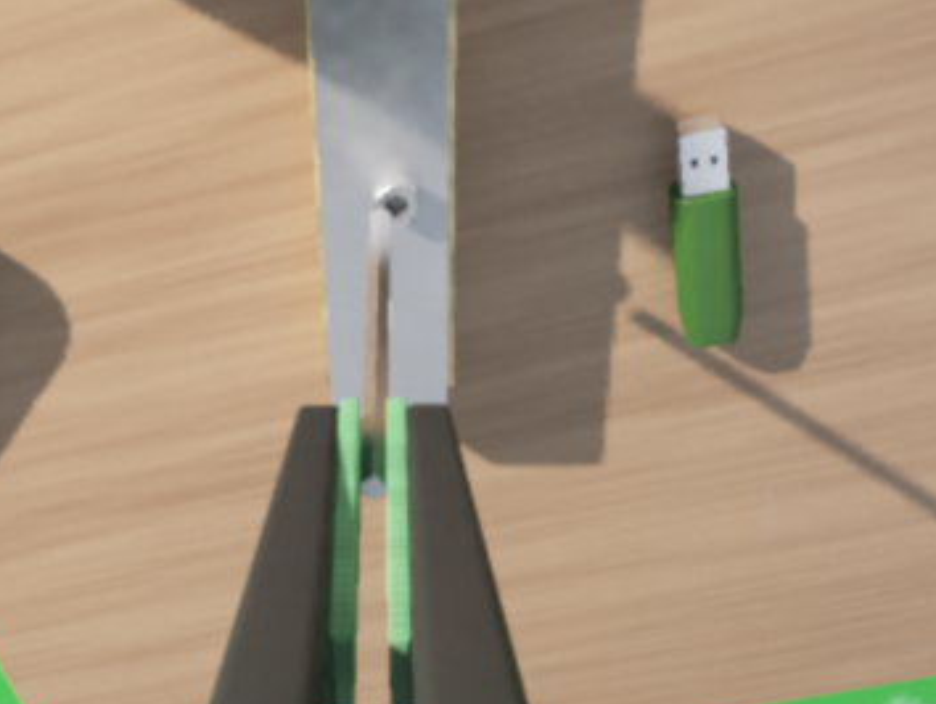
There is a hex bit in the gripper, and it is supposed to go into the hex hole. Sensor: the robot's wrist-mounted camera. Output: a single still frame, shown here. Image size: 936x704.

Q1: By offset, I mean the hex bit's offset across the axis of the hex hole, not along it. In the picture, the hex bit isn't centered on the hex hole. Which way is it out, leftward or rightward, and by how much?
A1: Leftward, 2.7 mm
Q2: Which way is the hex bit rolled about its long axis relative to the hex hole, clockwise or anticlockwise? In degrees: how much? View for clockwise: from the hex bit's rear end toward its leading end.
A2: Can't tell exactly from this view: probably between 15° clockwise and 16° anticlockwise. A closer look or another angle would help.
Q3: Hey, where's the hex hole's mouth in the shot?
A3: (396,206)
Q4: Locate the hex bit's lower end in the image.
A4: (380,217)
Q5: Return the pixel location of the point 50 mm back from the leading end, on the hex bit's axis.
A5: (376,377)
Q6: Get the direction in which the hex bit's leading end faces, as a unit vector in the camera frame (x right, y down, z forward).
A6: [0.03, -0.53, 0.85]
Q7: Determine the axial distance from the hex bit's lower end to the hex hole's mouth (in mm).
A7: 4.4 mm
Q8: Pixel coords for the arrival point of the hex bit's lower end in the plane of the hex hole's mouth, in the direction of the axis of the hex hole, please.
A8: (380,206)
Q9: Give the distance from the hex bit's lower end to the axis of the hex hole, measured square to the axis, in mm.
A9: 2.7 mm
